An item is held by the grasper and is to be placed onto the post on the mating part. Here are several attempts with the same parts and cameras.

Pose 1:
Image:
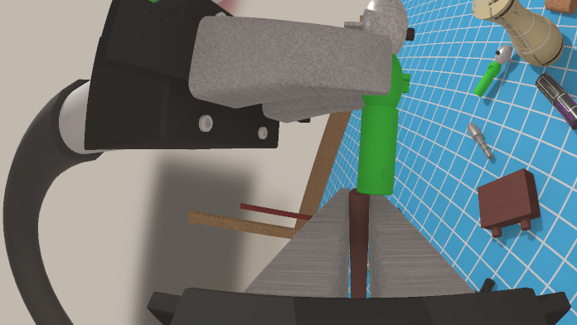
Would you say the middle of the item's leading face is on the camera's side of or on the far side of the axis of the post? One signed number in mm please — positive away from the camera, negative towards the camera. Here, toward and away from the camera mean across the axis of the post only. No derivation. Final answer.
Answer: -4.5
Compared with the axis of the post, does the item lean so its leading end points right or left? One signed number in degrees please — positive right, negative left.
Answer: -3
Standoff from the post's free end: 2.0 mm

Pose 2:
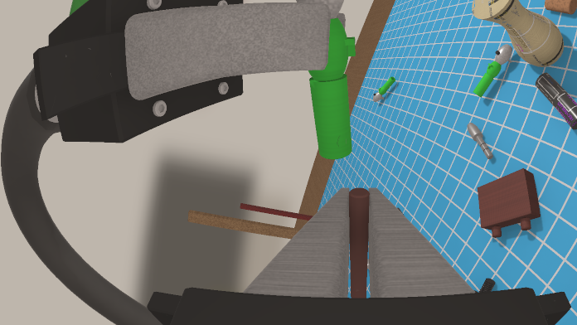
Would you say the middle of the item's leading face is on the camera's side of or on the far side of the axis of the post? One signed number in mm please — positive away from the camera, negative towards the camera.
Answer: 8.8
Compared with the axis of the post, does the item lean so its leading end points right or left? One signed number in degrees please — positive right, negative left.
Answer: 3
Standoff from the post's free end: 10.2 mm

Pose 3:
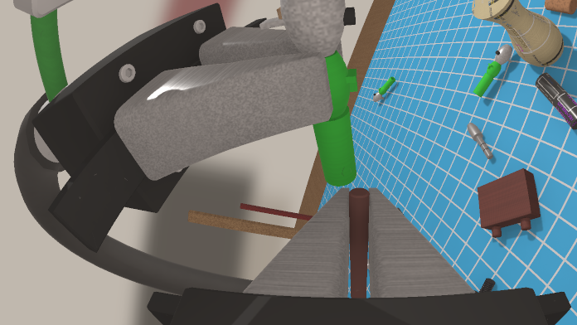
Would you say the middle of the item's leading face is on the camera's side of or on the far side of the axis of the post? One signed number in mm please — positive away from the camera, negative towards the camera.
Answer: 7.4
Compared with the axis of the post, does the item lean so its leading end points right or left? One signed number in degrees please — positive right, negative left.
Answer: 5
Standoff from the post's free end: 2.3 mm

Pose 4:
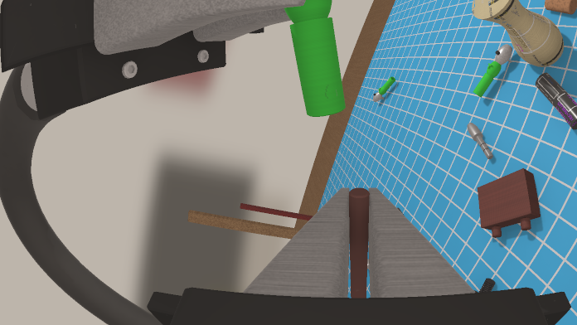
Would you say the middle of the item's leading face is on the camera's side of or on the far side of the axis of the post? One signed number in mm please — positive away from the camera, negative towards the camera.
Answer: -1.0
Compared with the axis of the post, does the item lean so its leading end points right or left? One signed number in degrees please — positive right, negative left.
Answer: 8
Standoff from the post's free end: 25.5 mm

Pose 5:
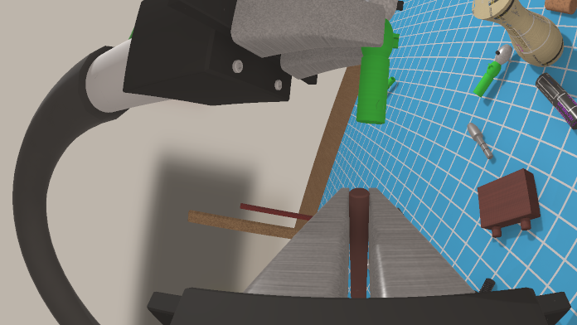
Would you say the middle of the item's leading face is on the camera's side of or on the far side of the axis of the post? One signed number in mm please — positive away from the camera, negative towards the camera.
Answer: 24.2
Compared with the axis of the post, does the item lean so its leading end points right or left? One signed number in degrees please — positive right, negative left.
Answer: -4
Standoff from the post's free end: 16.1 mm

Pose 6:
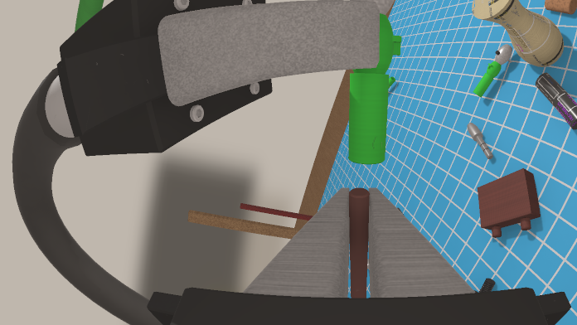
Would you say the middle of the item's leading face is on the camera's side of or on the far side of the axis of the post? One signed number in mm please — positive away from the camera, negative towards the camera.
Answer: -0.4
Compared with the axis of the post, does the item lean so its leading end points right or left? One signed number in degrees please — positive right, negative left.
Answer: -1
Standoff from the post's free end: 10.8 mm

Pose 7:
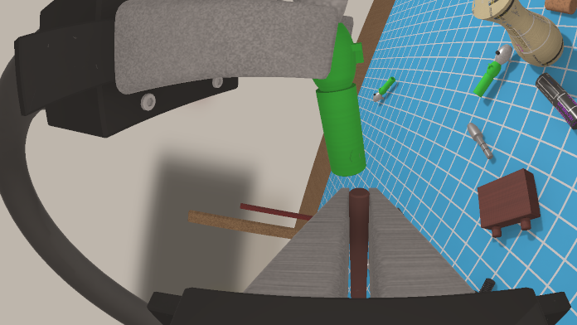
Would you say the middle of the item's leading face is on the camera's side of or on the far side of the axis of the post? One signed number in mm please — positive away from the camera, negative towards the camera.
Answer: 0.7
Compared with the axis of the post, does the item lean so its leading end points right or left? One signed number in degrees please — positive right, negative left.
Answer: 7
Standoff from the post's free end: 7.8 mm

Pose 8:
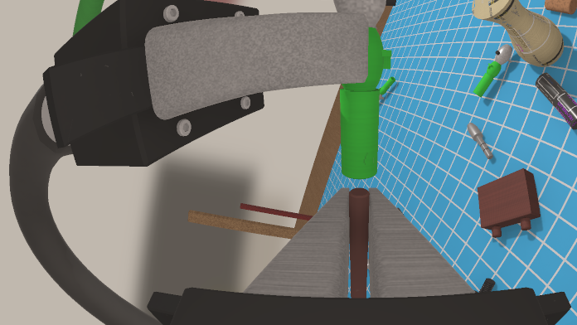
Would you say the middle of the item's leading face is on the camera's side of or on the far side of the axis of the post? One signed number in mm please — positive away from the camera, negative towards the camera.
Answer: 0.0
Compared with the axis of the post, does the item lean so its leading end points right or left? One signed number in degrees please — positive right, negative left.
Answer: 0
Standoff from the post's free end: 6.6 mm
